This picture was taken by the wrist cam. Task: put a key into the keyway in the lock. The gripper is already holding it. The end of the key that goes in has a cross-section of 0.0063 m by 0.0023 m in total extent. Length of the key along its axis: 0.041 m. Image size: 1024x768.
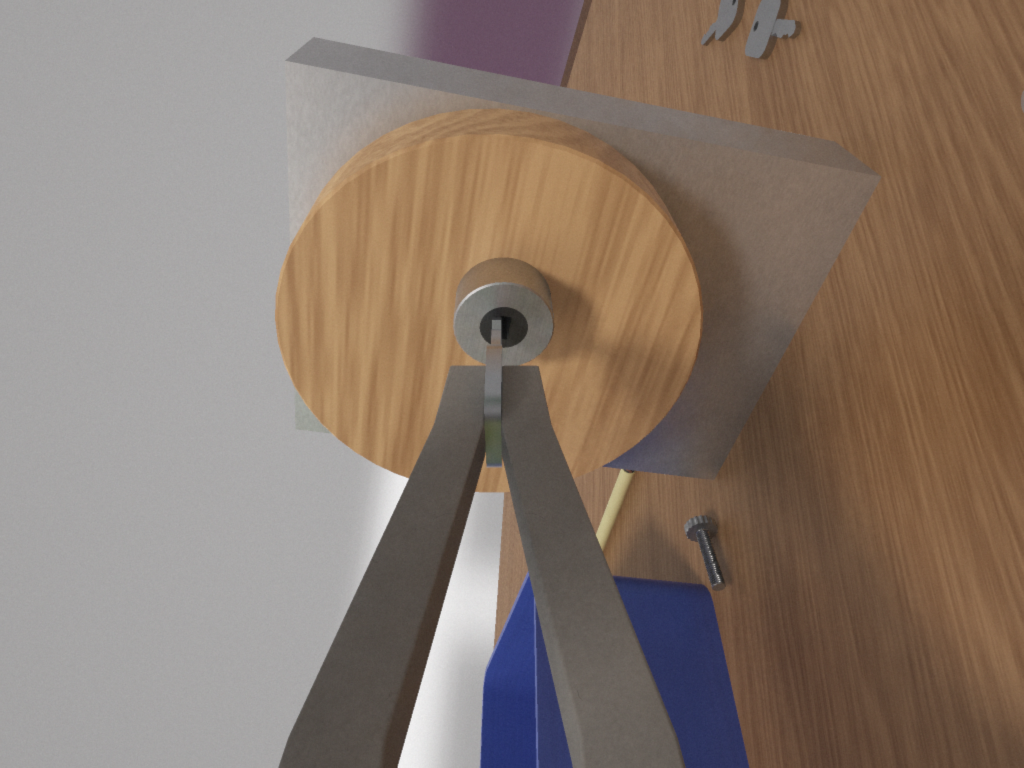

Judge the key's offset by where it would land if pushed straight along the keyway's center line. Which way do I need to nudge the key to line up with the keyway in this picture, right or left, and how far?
Right, 1.8 mm
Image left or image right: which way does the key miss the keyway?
Image left
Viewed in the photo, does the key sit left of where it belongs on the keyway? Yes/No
Yes
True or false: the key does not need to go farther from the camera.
False
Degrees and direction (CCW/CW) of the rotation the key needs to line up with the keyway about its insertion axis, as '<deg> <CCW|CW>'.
10.7 CW
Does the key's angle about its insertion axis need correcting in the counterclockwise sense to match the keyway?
No.
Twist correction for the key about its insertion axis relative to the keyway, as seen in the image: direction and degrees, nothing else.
clockwise 10.7°
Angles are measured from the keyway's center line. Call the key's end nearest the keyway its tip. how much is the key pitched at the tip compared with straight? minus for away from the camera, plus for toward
+5.5°
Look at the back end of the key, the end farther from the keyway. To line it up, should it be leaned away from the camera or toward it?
Toward it
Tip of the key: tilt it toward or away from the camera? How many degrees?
Away, 5.5°
